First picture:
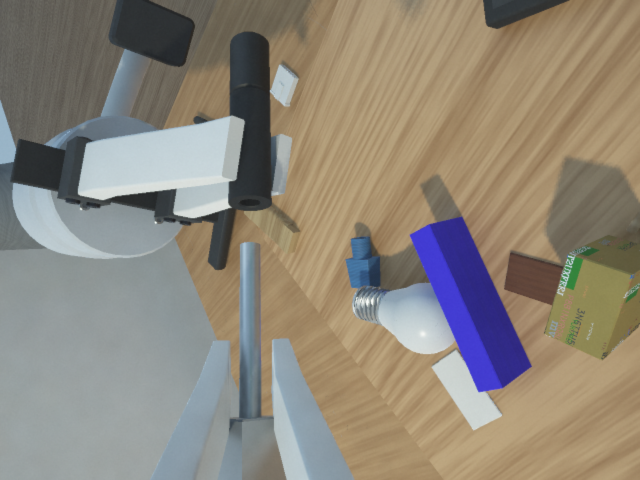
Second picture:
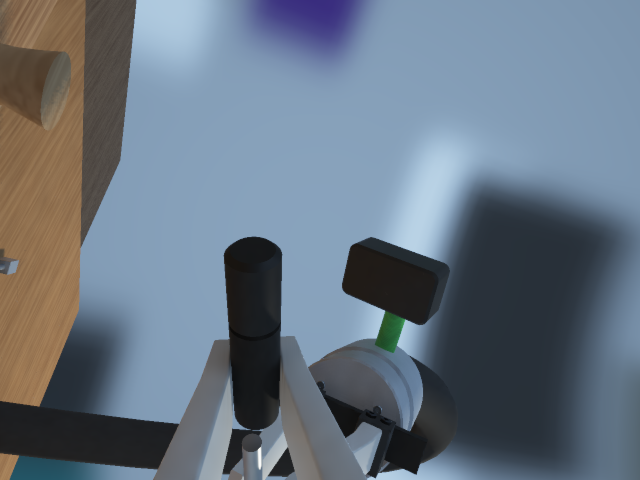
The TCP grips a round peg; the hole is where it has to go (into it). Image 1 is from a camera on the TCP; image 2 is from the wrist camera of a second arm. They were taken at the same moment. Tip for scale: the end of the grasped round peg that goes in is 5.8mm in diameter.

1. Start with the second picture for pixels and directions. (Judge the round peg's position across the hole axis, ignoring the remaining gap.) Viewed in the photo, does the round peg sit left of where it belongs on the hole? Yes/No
Yes
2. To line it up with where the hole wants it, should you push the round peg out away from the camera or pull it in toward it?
Push out
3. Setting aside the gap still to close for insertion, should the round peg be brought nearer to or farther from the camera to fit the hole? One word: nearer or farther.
farther
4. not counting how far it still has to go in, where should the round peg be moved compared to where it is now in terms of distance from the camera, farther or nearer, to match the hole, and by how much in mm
farther, 3 mm
